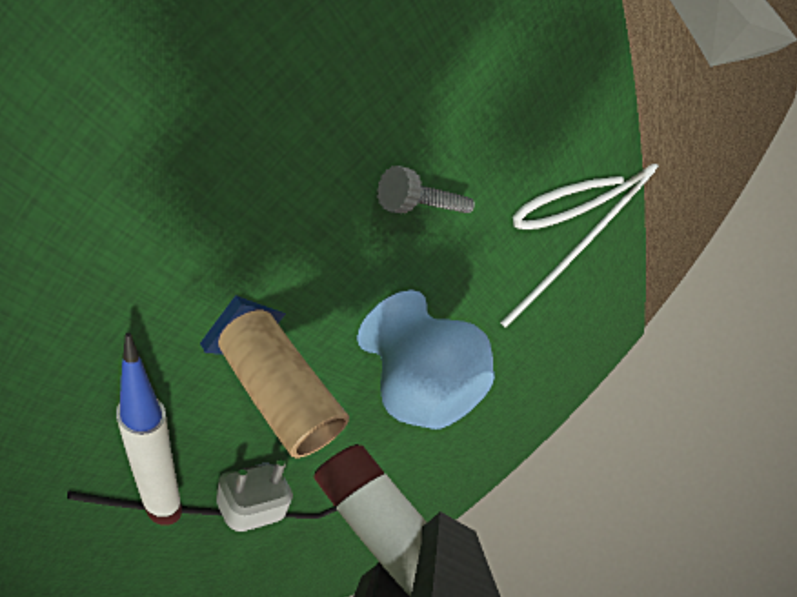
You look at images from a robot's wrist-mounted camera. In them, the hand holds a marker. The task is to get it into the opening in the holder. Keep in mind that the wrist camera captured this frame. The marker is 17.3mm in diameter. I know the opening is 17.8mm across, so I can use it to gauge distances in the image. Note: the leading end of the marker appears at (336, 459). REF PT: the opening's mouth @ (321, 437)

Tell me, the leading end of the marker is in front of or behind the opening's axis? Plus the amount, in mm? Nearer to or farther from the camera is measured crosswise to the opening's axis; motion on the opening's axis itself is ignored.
0.9 mm in front

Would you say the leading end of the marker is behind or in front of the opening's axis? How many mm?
0.9 mm in front

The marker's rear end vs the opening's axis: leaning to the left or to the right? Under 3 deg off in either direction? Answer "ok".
ok

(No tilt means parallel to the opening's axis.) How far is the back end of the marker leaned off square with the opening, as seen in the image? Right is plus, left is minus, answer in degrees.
-2°

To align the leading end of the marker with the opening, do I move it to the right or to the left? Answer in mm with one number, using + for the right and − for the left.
0.6

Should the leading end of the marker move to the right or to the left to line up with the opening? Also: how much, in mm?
0.6 mm right

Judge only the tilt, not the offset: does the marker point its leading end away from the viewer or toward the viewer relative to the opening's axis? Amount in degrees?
2 deg toward

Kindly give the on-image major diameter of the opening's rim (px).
59

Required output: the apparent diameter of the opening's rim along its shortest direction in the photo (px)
17

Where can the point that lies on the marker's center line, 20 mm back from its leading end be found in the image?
(379, 514)

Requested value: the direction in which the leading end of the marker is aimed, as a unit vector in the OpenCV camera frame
[-0.63, -0.61, 0.49]

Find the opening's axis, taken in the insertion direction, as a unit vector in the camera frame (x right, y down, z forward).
[-0.66, -0.56, 0.51]

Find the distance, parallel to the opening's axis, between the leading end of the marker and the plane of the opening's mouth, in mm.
8.5 mm

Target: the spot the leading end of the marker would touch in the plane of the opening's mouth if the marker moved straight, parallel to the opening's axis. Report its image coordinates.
(319, 437)

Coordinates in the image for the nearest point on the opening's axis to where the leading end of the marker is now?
(338, 459)
